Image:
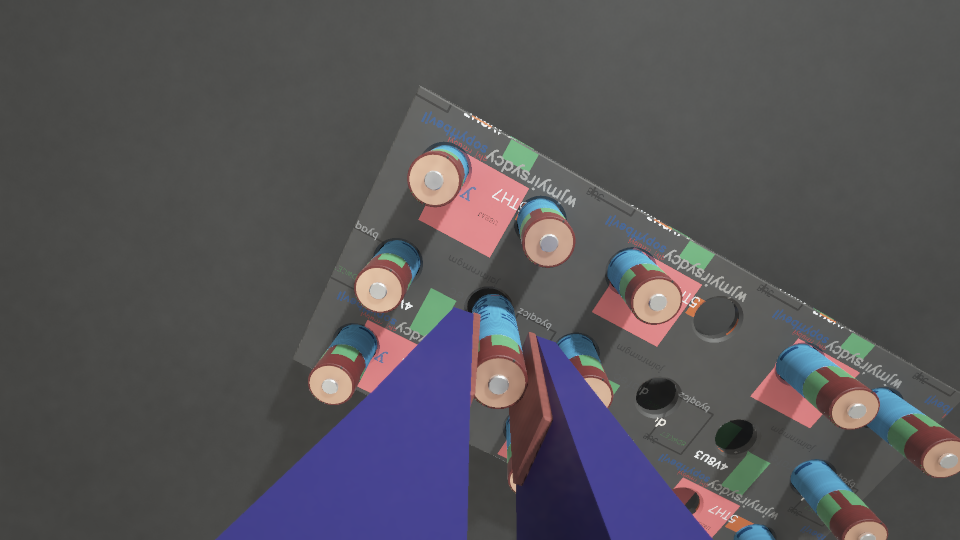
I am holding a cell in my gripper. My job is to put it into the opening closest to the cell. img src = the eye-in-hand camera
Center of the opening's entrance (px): (488, 309)
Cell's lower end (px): (493, 314)
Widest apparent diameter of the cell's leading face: 43 px
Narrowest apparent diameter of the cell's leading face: 40 px
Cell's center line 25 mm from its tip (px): (495, 342)
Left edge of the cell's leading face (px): (471, 313)
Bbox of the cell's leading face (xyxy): [471, 293, 514, 333]
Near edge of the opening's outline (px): (489, 289)
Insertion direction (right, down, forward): [0.04, -0.31, 0.95]
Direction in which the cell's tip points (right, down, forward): [0.01, -0.27, 0.96]
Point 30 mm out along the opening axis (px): (486, 348)

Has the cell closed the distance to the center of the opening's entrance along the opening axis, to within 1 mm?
No
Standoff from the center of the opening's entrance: 3.1 mm
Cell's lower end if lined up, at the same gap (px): (488, 313)
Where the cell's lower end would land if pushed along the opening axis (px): (493, 310)

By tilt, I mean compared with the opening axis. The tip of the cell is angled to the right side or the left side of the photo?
It is angled to the left side.

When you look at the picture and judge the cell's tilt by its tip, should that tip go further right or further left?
The tip should go further right.

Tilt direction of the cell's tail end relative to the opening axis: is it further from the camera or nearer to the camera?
Nearer

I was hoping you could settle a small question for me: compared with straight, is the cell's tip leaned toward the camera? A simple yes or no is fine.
No

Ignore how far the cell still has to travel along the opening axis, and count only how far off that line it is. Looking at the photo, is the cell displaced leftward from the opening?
No

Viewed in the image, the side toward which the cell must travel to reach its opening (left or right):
Left
